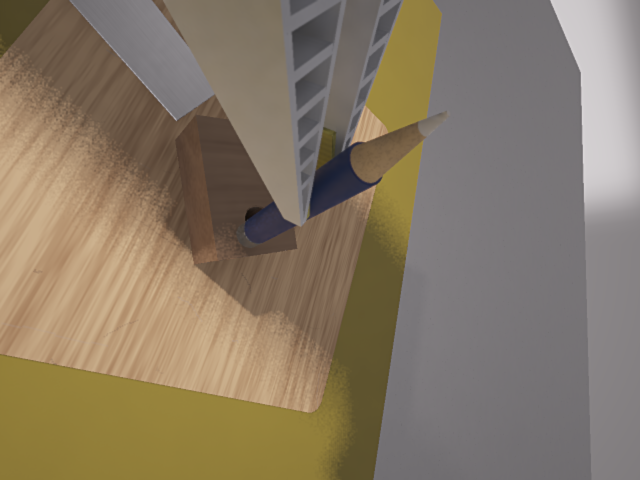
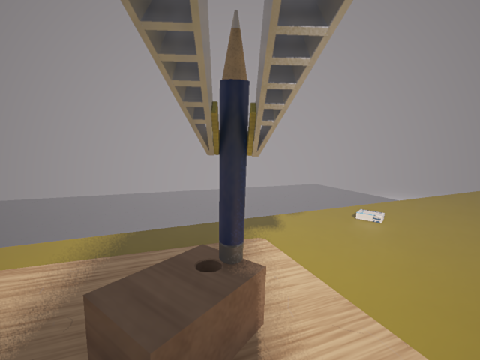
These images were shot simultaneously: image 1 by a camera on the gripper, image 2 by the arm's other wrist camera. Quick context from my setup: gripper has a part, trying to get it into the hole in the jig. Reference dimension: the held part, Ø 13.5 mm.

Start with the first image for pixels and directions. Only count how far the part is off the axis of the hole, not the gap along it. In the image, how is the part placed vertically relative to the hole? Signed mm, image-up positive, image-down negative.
-6.6 mm

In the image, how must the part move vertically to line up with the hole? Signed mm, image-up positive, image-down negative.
+6.6 mm

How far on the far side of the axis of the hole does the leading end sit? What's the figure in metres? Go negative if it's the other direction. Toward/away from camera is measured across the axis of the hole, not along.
-0.0103

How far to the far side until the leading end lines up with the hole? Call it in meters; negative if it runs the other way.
0.0103

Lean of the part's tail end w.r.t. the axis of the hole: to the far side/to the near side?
near side

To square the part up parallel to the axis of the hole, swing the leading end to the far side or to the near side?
near side

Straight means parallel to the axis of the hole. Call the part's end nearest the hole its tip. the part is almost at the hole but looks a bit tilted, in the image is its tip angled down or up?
its tip is angled down.

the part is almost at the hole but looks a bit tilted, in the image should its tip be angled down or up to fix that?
its tip should be angled up.
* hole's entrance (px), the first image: (257, 219)
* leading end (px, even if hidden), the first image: (248, 235)
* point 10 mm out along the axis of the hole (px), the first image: (267, 216)
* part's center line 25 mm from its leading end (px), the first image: (268, 223)
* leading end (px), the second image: (231, 258)
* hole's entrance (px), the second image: (208, 265)
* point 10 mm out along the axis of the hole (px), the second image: (209, 248)
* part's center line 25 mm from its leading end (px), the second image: (231, 217)
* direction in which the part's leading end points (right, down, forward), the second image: [-0.03, 0.96, 0.29]
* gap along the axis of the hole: 0.0037 m
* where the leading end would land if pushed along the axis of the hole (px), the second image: (230, 264)
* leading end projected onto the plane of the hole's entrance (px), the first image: (245, 236)

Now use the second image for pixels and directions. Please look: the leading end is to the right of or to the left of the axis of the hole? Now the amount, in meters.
0.0123 m right

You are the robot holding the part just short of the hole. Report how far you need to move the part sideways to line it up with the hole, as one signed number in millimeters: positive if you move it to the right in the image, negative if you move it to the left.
-12.3 mm
